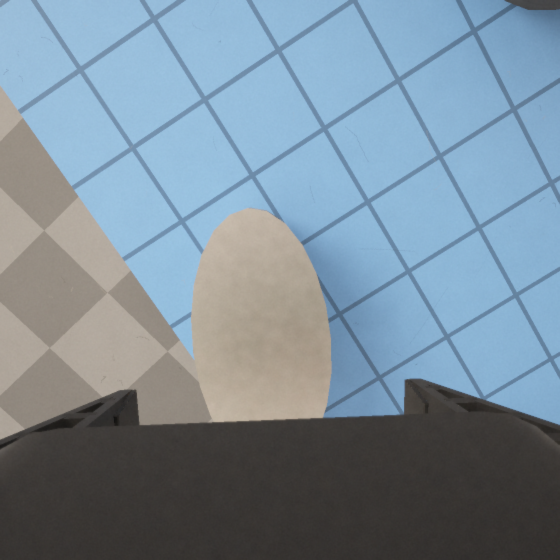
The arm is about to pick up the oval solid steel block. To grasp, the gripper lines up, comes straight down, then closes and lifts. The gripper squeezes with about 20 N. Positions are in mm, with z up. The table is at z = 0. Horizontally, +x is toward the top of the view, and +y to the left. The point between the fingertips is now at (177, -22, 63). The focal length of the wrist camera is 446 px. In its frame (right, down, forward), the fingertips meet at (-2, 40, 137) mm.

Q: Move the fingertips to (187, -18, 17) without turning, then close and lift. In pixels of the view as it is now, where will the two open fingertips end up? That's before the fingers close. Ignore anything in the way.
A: (161, 340) and (361, 333)

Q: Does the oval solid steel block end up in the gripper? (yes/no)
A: yes
